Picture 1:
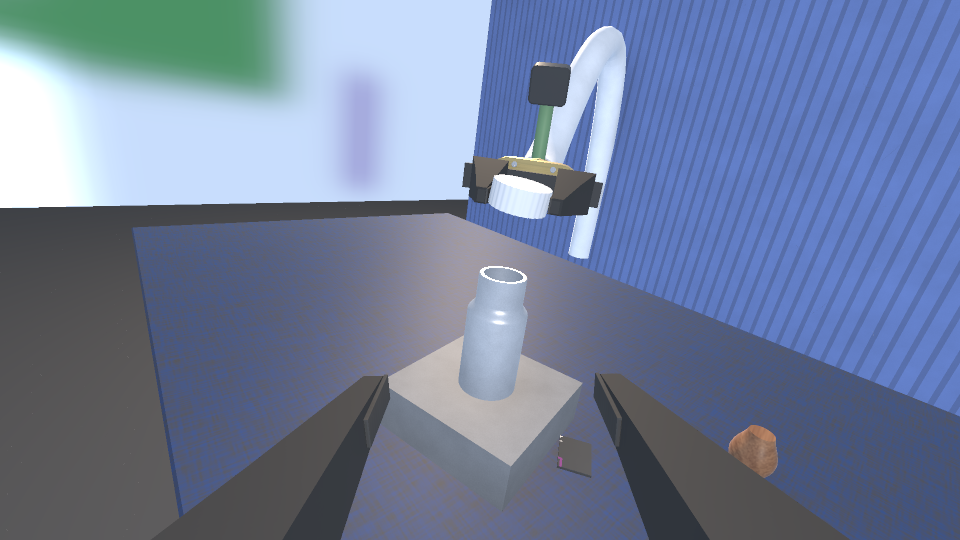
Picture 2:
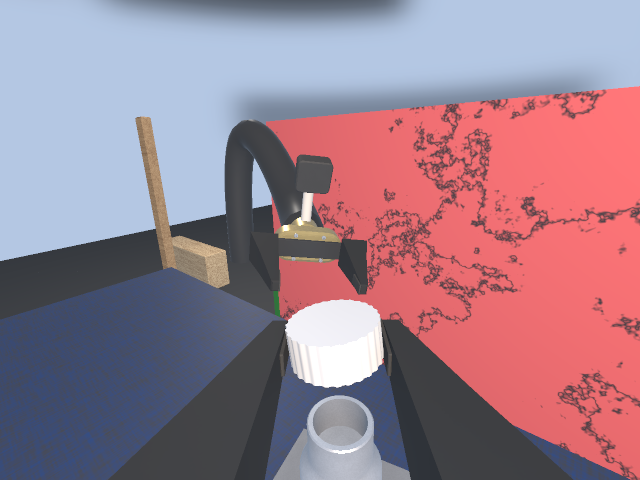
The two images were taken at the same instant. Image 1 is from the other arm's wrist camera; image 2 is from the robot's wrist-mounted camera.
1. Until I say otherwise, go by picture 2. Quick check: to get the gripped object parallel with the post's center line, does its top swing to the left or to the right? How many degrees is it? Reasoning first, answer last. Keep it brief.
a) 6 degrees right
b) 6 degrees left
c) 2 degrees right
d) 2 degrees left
Leading end at (337, 355)
10 mm back along its center line: (334, 334)
If it were straight, that would be at (337, 335)
The difference has a component of 2.6 px to the left
At about 2.35 px/mm, that's 2.6 / 2.35 = 1.1 mm
Its top leans asin(1.1 / 10) = 6° that way, so its leading end points to the right
Final answer: a

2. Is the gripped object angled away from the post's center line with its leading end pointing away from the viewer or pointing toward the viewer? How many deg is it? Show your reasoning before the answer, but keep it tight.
If it were straight, the gripped object would be seen about 52° from end-on
It's seen about 57° from end-on
Its top leans 57 - 52 = 5° away from the viewer, so its leading end points toward the viewer
Final answer: Toward, 5 degrees

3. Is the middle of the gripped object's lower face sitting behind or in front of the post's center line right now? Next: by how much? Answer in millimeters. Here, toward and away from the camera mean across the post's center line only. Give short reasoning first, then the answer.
Picture 2: leading end at (337, 355), post at (340, 420)
Picture 1: leading end at (516, 207), post at (503, 274)
Let g be the gap along the axis, d the offset away from picture 2's camera, and s the offset to the right in picture 2
s ≈ -1.0 mm
In picture 2 it looks 24.3 mm out along the axis: 0.68 g + 0.74 d = 24.3
In picture 1 it looks 45.6 mm out along the axis: 0.94 g - 0.33 d + 0.04 s = 45.6
Solving: g = 45.4 mm, d = -8.9 mm
Final answer: In front, 8.9 mm
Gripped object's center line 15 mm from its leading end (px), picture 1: (522, 186)
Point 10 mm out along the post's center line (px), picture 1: (505, 260)
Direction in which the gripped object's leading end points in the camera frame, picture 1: [-0.22, 0.88, 0.41]
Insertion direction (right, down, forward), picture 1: [-0.13, 0.93, 0.33]
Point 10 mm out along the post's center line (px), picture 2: (340, 404)
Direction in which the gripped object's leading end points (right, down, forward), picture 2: [0.13, 0.97, 0.22]
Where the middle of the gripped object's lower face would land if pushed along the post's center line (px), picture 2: (338, 436)
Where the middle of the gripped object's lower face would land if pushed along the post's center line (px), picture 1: (506, 270)
